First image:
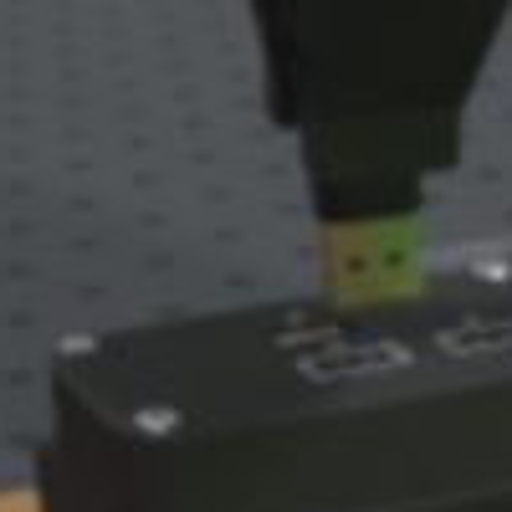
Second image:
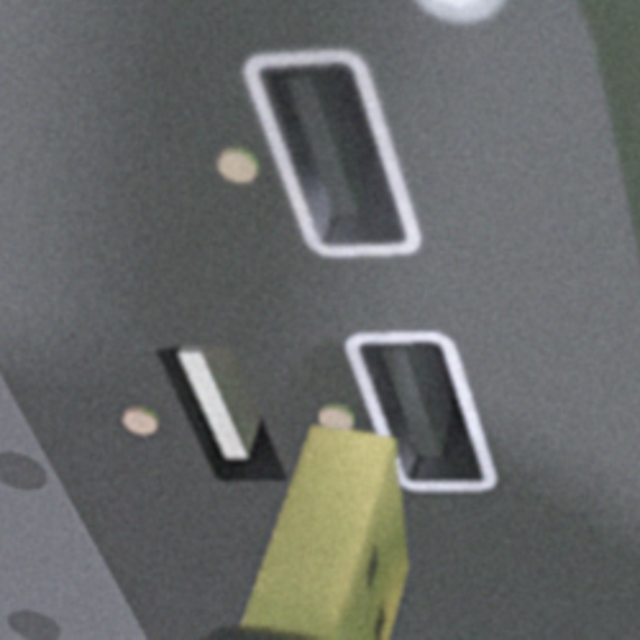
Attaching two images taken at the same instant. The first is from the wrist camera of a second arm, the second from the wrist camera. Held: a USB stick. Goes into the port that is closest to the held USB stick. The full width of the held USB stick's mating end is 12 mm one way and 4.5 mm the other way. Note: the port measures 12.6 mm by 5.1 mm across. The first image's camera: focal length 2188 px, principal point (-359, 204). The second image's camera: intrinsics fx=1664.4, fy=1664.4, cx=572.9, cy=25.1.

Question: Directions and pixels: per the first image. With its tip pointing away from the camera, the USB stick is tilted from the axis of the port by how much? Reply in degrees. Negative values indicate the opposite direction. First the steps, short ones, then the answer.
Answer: If it were straight, the USB stick would be seen about 70° from end-on
It's seen about 71° from end-on
Its rear end leans 71 - 70 = 1° farther from the camera, so its tip points closer to the camera
Answer: -1
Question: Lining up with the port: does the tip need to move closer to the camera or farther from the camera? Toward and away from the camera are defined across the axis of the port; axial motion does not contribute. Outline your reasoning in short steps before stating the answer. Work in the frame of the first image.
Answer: The first image: tip at (373, 296), port at (354, 361)
The second image: tip at (362, 496), port at (423, 414)
Let g be the gap along the axis, d the offset away from the first image's camera, and s the offset to the right in the first image
s ≈ 2.7 mm
In the first image it looks 8.8 mm out along the axis: 0.93 g + 0.38 d = 8.8
In the second image it looks -2.1 mm across the axis (right is positive): -1.0 d + 0.06 s = -2.1
Solving: g = 8.5 mm, d = 2.3 mm
Answer: closer
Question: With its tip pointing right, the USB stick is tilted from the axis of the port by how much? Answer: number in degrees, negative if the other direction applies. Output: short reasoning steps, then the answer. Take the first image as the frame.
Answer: Tip at (373, 296)
10 mm back along its center line: (368, 226)
If it were straight, that would be at (371, 226)
The difference has a component of 3.1 px left
At about 7.82 px/mm, that's 3.1 / 7.82 = 0.4 mm
Its rear end leans asin(0.4 / 10) = 2° that way, so its tip points right
Answer: 2
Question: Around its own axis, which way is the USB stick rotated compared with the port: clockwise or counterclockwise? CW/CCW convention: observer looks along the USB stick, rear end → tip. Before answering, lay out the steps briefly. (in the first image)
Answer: Across its tip, its midline runs from (328, 302) to (417, 290)
Matched to the port, that would run from (331, 305) to (414, 288)
So it's rolled about 11° clockwise
Answer: clockwise
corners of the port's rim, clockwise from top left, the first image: (302, 363), (388, 347), (407, 359), (319, 375)
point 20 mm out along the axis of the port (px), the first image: (349, 222)
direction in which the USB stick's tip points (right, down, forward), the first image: [0.16, 0.95, 0.25]
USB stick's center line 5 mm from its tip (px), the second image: (337, 578)
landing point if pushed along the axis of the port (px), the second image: (396, 375)
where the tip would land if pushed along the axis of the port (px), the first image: (375, 355)
